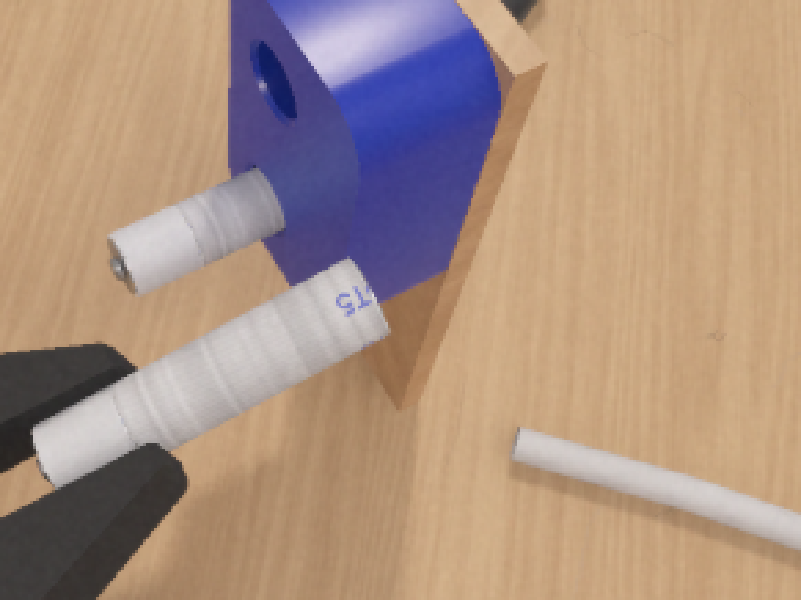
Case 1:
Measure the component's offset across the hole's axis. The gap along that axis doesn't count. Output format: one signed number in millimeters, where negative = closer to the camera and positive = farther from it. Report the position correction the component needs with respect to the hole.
15.8
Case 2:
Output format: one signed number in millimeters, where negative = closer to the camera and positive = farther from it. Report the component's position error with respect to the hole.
-15.8
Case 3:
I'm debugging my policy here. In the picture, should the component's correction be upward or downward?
Upward
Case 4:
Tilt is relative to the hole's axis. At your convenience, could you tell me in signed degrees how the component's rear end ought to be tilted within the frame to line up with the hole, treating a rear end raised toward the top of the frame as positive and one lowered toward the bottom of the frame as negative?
+3°
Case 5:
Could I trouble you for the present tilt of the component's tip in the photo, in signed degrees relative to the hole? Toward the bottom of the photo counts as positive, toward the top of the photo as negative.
-3°
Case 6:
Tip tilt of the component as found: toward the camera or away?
As found, the tip is tilted 16° toward the camera.
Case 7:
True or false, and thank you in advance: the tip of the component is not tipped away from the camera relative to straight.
True
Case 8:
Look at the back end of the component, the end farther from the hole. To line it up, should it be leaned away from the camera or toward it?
Toward it
